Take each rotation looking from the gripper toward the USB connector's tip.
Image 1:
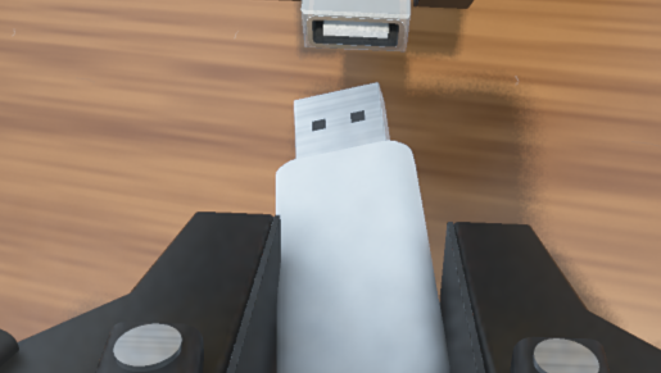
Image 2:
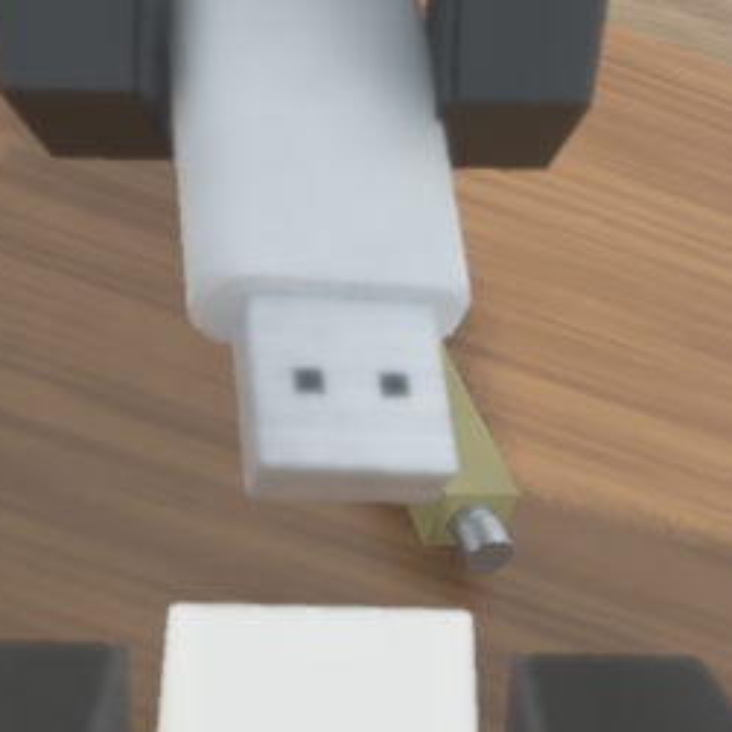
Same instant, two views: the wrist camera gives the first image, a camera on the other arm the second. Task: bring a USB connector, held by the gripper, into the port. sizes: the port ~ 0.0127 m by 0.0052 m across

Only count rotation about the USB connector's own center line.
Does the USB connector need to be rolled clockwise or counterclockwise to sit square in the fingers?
clockwise
